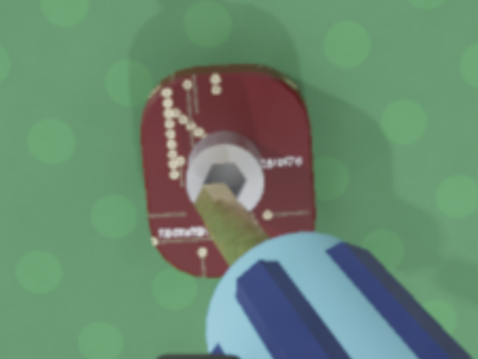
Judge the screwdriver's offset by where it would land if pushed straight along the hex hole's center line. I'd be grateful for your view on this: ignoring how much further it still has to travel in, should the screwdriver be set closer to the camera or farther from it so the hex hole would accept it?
closer
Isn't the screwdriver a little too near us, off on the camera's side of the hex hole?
No
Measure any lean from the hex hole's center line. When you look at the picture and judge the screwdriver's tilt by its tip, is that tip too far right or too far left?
The tip is too far left.
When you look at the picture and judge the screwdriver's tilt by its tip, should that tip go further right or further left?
The tip should go further right.
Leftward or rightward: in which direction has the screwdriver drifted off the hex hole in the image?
Leftward
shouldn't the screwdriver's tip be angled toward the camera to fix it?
yes
